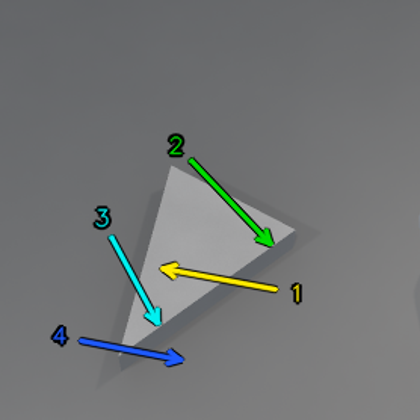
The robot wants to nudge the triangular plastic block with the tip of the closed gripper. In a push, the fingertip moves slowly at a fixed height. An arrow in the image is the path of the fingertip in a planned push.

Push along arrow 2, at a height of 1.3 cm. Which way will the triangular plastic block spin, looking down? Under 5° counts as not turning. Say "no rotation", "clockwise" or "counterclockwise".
clockwise
